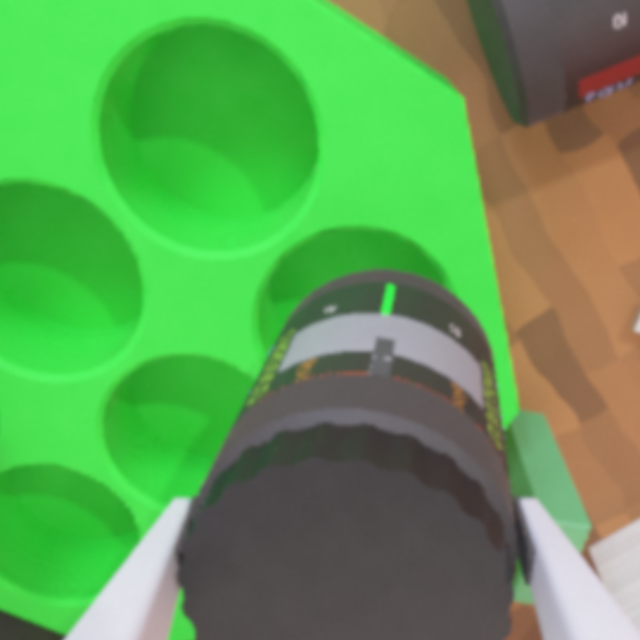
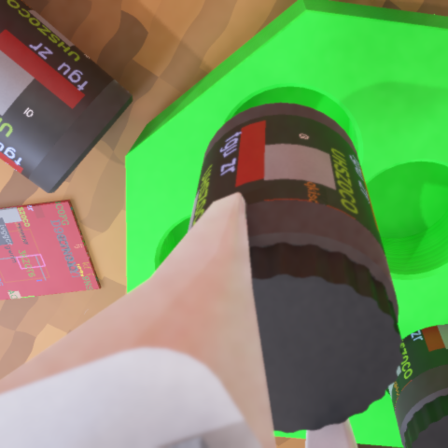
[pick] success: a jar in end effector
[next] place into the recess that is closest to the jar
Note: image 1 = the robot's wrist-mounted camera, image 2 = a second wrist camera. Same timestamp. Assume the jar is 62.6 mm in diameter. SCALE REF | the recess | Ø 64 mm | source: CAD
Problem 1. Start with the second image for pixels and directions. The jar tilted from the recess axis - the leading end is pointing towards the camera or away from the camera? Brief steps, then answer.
If it were straight, the jar would be seen about 24° from end-on
It's seen about 30° from end-on
Its back end leans 30 - 24 = 6° away from the camera, so its leading end points towards the camera
Answer: Towards

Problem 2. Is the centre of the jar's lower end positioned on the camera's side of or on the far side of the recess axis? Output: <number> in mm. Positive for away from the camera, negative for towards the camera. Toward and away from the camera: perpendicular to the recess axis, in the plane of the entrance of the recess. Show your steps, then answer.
The second image: leading end at (280, 174), recess at (289, 156)
The first image: leading end at (383, 374), recess at (356, 328)
Let g be the gap along the axis, d the offset away from the second image's camera, and s the offset to the right in the second image
s ≈ -4.1 mm
In the second image it looks 7.0 mm out along the axis: 0.37 g + 0.93 d + 0.02 s = 7.0
In the first image it looks 13.0 mm out along the axis: 0.39 g - 0.34 d + 0.85 s = 13.0
Solving: g = 36.3 mm, d = -6.8 mm
Answer: -6.8

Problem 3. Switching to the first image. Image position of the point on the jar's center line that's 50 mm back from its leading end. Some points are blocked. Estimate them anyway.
(367, 465)

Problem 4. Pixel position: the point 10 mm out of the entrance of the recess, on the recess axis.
(356, 340)

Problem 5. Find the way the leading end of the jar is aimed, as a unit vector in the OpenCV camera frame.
[0.11, -0.45, 0.89]

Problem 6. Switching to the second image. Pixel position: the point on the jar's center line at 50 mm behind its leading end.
(283, 251)

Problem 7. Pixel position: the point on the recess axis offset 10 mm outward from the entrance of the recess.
(290, 164)

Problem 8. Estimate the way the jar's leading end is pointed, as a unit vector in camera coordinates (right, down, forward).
[-0.01, -0.57, 0.82]

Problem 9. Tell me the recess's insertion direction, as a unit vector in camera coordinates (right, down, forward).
[0.00, -0.48, 0.88]

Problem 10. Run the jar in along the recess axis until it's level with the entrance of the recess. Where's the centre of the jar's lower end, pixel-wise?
(280, 142)

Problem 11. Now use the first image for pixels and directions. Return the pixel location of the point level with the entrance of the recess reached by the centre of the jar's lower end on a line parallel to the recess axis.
(380, 324)

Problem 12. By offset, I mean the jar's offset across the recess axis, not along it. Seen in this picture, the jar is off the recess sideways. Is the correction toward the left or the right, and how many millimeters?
Toward the left, 7.8 mm

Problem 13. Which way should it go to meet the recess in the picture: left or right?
Left
